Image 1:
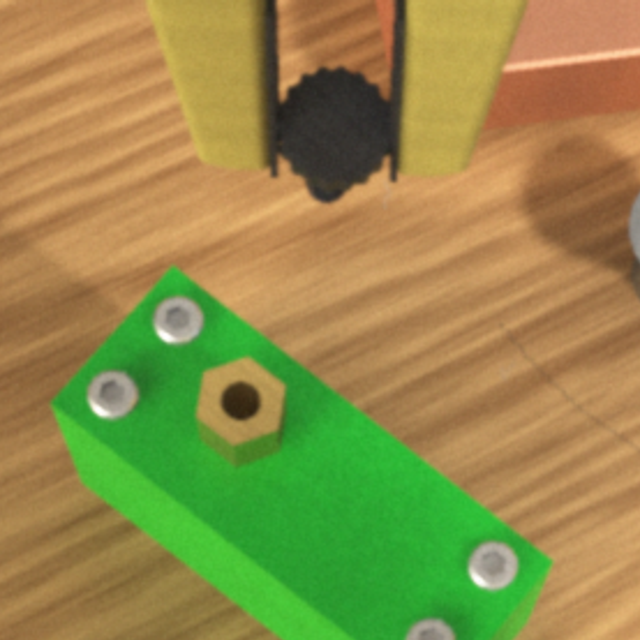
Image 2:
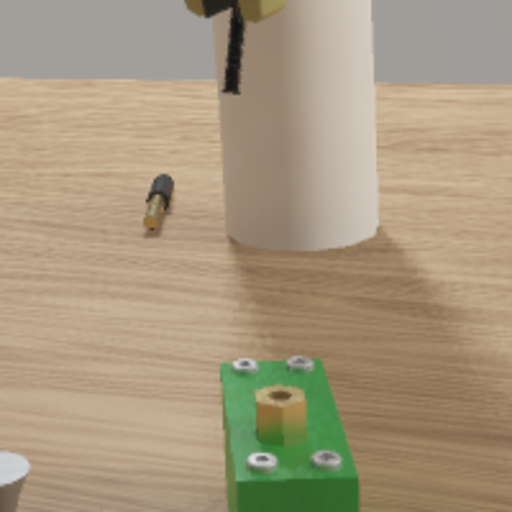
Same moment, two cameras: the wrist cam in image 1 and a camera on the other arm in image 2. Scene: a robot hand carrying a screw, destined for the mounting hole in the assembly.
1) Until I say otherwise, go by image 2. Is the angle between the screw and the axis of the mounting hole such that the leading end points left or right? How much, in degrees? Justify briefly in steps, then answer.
Leading end at (230, 93)
10 mm back along its center line: (235, 44)
If it were straight, that would be at (228, 44)
The difference has a component of 7.0 px right
At about 5.06 px/mm, that's 7.0 / 5.06 = 1.4 mm
Its top leans asin(1.4 / 10) = 8° that way, so its leading end points left
=> left, 8 deg

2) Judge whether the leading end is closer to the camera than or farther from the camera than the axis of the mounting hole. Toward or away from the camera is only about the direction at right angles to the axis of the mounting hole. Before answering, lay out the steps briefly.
Image 2: leading end at (230, 93), mounting hole at (279, 395)
Image 1: leading end at (326, 182), mounting hole at (240, 400)
Let g be the gap along the axis, d the offset away from image 2's camera, and s the offset to the right in image 2
s ≈ -7.1 mm
In image 2 it looks 60.5 mm out along the axis: 0.92 g + 0.4 d = 60.5
In image 1 it looks 19.0 mm out along the axis: 0.32 g - 0.72 d - 0.62 s = 19.0
Solving: g = 62.5 mm, d = 7.5 mm
=> farther

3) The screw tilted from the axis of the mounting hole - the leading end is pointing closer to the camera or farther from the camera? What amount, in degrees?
closer, 10 deg
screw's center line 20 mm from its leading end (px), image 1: (334, 132)
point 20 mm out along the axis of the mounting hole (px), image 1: (234, 343)
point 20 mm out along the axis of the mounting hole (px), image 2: (275, 304)
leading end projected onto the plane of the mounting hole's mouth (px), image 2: (244, 382)
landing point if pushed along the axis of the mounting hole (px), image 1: (326, 400)
